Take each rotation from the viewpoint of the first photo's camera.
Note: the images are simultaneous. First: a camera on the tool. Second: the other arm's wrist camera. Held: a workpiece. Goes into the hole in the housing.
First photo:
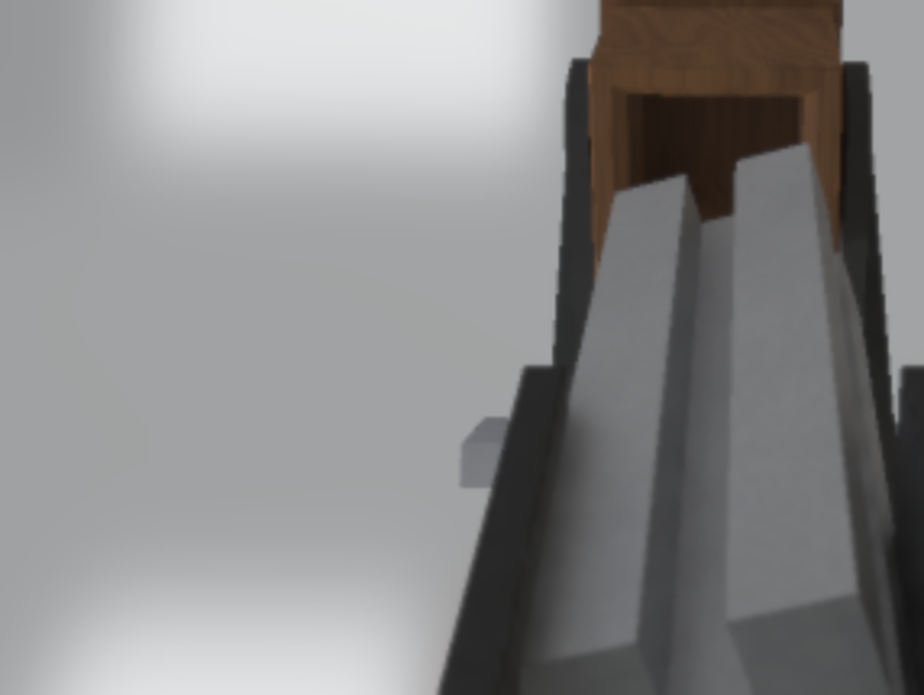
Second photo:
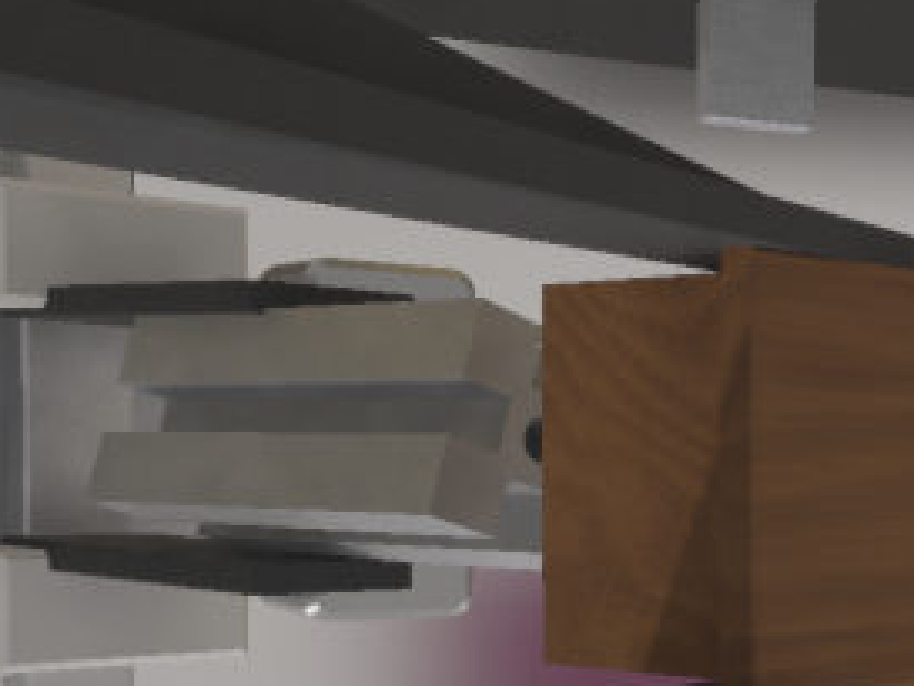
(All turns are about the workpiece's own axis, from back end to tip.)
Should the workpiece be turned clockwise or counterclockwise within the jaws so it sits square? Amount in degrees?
clockwise, 17°
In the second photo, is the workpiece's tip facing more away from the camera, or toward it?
toward
